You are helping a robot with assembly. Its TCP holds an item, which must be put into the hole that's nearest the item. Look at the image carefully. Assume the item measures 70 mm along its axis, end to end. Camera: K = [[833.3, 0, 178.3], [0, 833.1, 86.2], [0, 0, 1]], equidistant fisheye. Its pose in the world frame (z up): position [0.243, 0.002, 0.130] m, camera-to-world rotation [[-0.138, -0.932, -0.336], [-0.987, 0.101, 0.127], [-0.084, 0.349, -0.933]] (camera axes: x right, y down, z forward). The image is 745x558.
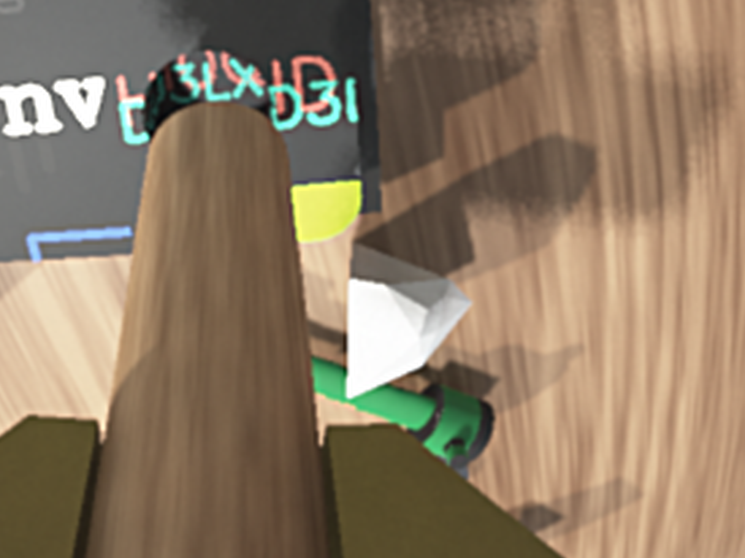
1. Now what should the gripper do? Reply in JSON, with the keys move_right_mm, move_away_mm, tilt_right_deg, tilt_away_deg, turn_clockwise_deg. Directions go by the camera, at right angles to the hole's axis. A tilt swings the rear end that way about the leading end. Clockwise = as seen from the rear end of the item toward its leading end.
{"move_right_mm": -2.3, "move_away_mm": 0.6, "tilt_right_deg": -2, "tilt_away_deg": -6, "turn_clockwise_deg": 0}
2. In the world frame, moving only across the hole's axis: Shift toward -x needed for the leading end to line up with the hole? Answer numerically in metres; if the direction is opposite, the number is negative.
0.000
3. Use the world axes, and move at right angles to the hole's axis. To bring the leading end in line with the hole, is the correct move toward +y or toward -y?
+y
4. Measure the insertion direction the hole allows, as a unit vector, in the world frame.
[0.00, 0.00, -1.00]
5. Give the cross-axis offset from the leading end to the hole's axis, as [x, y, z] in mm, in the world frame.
[0.0, 2.3, 0.0]
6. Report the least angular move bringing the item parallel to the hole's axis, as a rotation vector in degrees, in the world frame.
[-1, 6, 0]
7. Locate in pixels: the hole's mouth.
[207, 114]
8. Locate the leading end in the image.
[218, 163]
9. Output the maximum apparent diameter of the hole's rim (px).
133 px
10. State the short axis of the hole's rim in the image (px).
123 px
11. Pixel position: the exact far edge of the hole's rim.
[201, 174]
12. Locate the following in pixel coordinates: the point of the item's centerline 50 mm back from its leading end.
[210, 471]
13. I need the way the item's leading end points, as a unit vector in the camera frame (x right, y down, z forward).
[0.05, -0.44, 0.89]
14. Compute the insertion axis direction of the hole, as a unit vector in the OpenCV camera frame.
[0.08, -0.35, 0.93]
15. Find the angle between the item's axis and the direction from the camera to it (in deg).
32 degrees
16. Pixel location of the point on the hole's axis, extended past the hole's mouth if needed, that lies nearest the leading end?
[200, 165]
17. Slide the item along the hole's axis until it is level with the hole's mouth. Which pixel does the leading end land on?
[223, 113]
